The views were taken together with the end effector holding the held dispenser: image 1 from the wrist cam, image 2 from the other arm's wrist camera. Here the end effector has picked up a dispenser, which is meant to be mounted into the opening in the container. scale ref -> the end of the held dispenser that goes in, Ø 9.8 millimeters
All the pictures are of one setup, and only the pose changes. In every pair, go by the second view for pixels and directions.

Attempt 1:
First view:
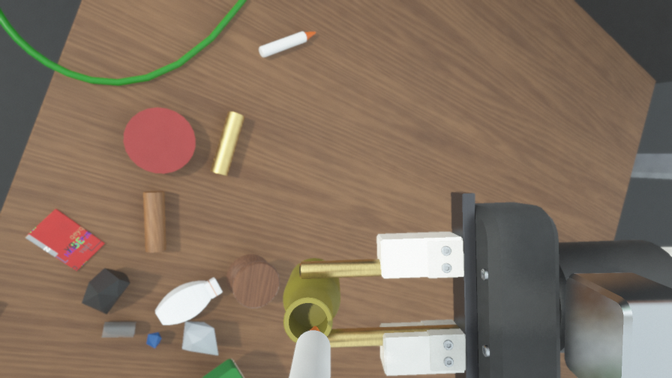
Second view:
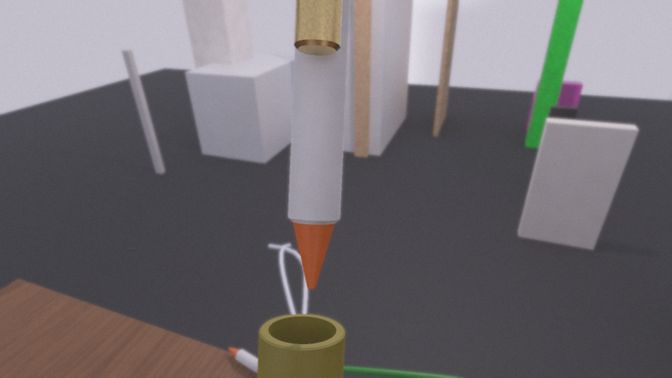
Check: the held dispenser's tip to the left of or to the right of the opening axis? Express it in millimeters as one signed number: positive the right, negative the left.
2
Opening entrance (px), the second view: [302, 329]
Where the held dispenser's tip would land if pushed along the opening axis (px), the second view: [309, 335]
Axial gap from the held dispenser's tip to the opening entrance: 12 mm

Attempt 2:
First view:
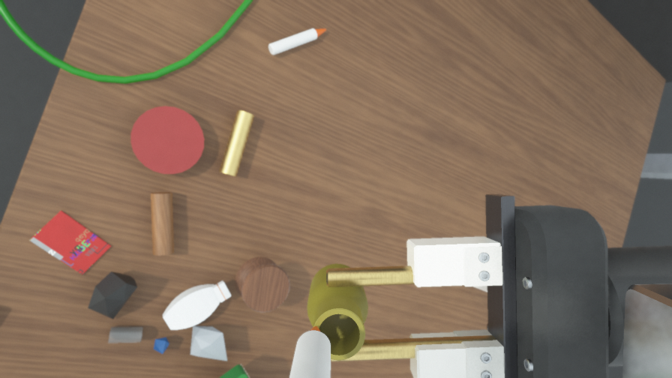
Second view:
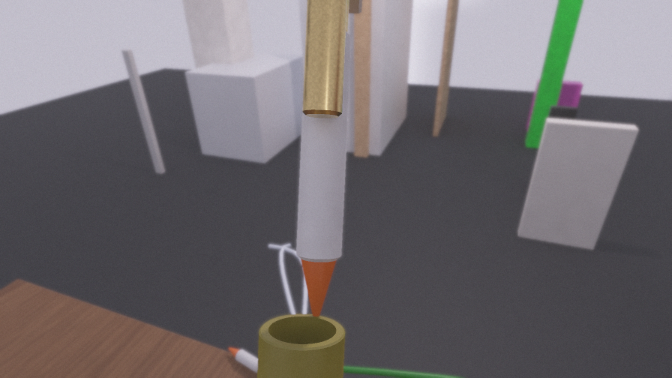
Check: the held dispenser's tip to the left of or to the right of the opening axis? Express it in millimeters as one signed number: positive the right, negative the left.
3
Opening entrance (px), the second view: [302, 329]
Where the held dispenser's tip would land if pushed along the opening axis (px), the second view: [316, 315]
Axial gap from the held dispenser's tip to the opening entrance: 0 mm

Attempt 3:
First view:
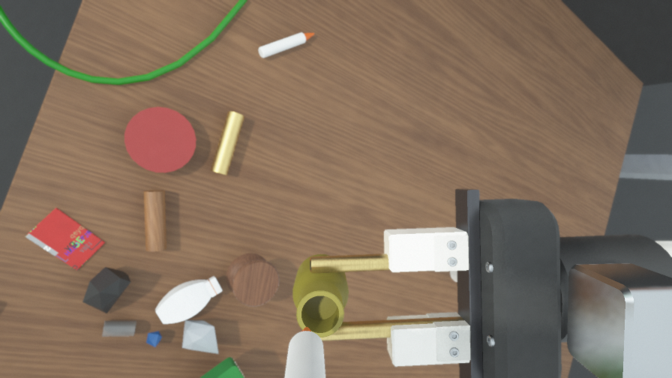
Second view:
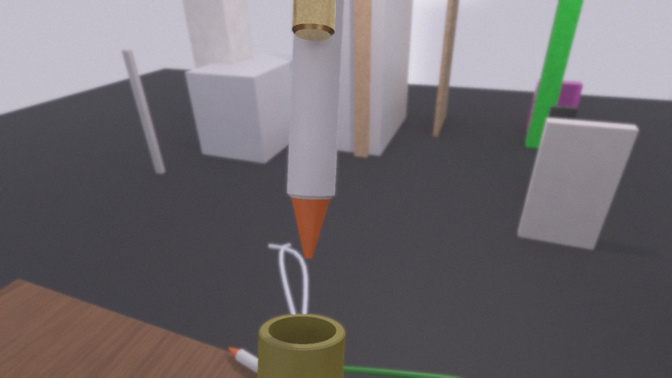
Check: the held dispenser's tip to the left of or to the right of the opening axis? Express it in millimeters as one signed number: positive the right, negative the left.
1
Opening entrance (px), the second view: [302, 329]
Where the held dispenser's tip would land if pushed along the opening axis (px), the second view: [305, 320]
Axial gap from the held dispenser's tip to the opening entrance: 17 mm

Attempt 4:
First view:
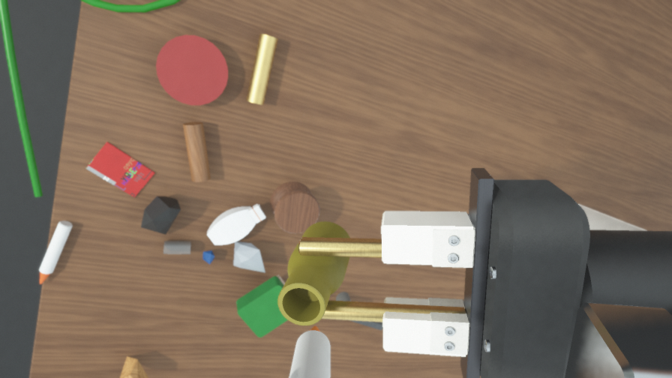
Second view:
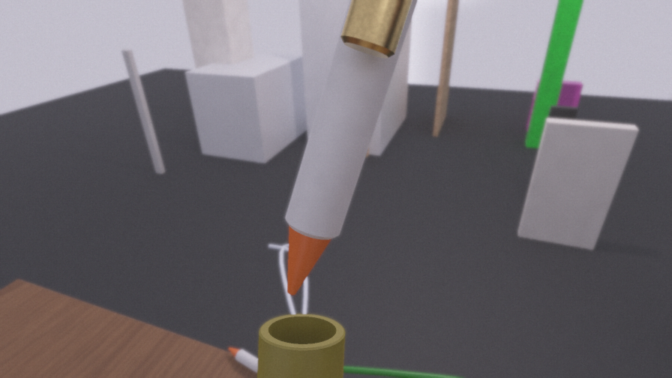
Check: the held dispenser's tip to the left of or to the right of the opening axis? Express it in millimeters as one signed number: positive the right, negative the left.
-3
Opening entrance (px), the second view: [302, 329]
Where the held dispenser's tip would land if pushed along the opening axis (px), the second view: [289, 344]
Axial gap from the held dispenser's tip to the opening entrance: 12 mm

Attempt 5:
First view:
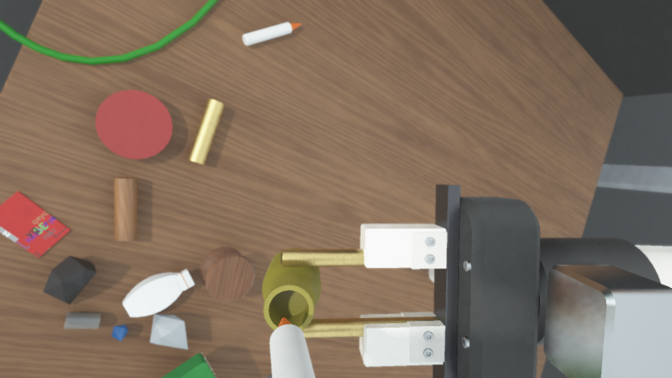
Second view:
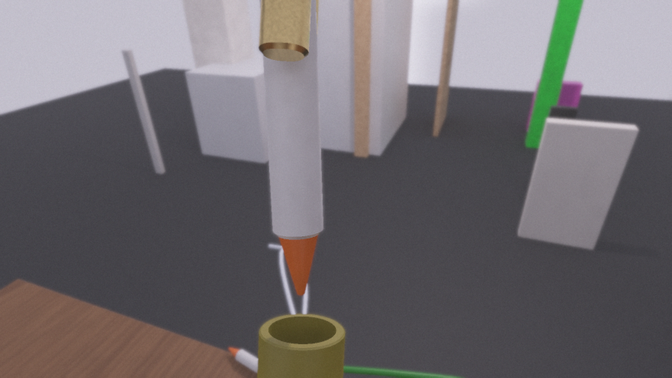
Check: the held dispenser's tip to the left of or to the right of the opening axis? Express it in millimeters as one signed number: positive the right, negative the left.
-1
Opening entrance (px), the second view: [302, 329]
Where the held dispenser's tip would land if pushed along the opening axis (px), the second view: [299, 326]
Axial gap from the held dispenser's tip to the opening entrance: 8 mm
